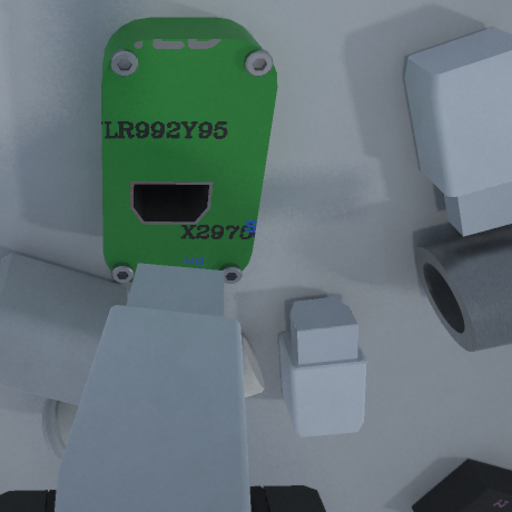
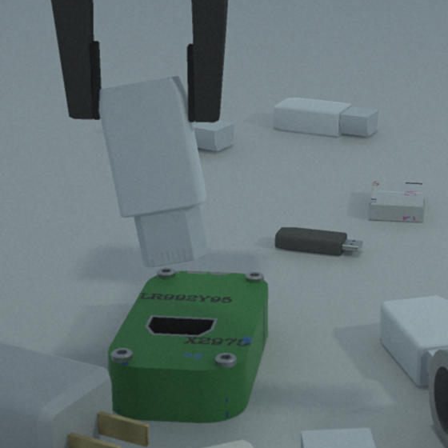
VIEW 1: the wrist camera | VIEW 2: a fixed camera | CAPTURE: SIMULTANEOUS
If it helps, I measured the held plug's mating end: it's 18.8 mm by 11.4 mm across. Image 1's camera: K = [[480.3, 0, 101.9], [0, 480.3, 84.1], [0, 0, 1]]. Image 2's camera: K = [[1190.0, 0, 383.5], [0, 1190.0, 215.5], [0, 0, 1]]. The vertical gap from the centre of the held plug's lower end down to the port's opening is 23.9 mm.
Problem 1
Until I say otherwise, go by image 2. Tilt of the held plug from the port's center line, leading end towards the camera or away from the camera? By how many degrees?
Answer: 12.8° towards
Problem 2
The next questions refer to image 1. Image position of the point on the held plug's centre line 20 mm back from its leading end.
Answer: (172,357)
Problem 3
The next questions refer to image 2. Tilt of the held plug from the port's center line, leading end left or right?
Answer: right
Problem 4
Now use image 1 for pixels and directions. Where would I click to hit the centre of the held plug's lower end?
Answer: (180,288)
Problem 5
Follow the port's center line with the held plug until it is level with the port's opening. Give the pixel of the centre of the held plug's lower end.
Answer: (169,217)
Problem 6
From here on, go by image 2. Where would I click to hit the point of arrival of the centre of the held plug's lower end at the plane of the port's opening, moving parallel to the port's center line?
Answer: (176,332)
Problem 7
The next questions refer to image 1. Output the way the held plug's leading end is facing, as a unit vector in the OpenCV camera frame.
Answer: [0.23, -0.23, 0.95]
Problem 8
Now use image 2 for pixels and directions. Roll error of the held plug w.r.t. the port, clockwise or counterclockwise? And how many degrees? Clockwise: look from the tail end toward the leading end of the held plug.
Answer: 4.0° counterclockwise
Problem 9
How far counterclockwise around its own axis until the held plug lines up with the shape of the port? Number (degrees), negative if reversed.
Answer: -4.0
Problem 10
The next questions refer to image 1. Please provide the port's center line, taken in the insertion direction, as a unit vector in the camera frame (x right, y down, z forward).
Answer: [0.02, -0.41, 0.91]
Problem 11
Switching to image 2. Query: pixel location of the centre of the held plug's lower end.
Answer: (175,260)
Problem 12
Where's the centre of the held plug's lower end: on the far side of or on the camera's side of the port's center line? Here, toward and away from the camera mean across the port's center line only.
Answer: camera's side
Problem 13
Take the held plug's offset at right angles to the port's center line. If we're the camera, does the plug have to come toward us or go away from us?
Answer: away from us
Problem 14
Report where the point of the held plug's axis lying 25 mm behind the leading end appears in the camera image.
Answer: (159,179)
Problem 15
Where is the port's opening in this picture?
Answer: (180,326)
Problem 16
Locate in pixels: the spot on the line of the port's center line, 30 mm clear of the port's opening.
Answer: (178,236)
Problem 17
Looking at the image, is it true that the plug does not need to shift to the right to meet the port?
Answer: No
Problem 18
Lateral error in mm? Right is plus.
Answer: -1 mm
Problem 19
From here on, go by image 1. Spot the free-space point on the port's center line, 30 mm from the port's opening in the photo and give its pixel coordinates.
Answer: (185,294)
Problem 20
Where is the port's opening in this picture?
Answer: (170,203)
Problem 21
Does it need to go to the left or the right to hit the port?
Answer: right
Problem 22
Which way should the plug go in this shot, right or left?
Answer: It should go right.
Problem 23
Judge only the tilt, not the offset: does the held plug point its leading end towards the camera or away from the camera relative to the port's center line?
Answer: away
